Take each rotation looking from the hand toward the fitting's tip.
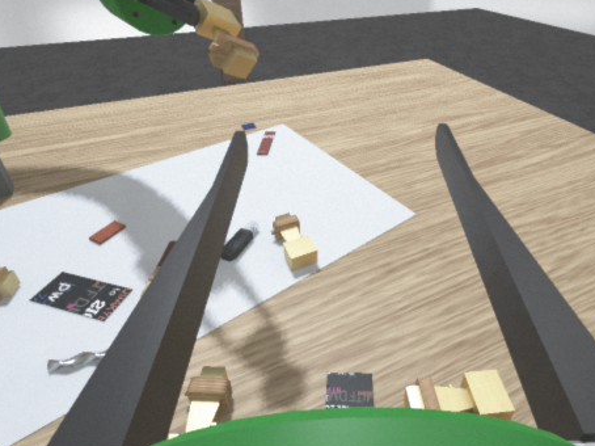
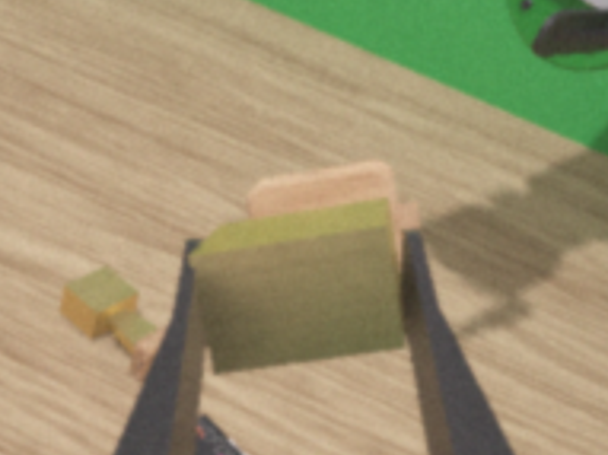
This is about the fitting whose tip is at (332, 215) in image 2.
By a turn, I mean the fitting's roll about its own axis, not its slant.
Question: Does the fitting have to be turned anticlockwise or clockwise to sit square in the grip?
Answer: clockwise

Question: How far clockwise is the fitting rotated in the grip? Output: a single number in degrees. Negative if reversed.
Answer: -8.4

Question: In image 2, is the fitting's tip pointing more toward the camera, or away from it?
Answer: away
